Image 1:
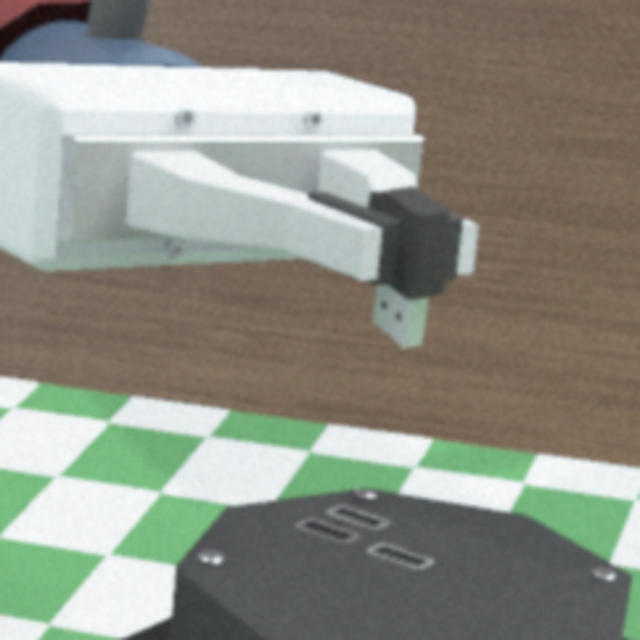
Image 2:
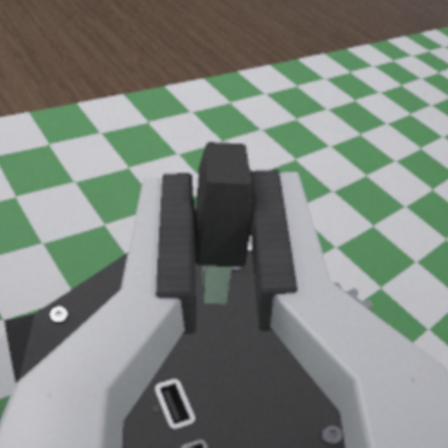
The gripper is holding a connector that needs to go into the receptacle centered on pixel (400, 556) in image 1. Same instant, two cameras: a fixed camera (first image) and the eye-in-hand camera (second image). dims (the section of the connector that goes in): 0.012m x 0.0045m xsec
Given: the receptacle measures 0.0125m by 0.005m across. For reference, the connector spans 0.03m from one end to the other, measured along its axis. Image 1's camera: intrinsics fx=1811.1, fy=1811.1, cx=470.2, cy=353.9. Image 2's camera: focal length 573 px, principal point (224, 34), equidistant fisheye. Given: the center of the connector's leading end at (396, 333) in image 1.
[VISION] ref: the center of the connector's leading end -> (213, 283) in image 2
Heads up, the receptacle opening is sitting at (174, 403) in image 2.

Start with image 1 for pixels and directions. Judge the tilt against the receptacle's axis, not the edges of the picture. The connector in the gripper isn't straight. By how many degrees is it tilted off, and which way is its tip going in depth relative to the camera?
13°, tip away from the camera

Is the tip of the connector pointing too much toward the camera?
No

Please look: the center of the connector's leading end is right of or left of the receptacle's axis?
Left

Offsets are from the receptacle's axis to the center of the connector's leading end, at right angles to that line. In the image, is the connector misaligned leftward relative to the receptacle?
Yes

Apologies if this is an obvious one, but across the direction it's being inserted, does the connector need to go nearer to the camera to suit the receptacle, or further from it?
further

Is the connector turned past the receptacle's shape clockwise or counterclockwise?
clockwise

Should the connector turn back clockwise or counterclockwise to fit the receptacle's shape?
counterclockwise
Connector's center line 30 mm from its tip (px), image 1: (416, 201)
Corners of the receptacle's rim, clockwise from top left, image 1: (370, 551), (383, 545), (429, 561), (417, 567)
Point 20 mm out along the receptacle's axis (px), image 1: (410, 471)
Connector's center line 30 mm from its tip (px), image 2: (227, 162)
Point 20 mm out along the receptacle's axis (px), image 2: (168, 374)
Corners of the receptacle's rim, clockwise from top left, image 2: (158, 387), (175, 382), (191, 419), (173, 425)
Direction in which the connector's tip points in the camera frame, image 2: [-0.09, 0.94, 0.34]
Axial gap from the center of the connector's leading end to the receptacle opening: 0.0537 m
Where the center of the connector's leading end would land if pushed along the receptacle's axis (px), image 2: (218, 386)
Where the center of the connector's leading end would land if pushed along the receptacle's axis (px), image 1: (369, 572)

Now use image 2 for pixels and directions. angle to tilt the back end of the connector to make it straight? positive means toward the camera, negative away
+10°

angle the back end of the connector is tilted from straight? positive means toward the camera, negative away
-10°
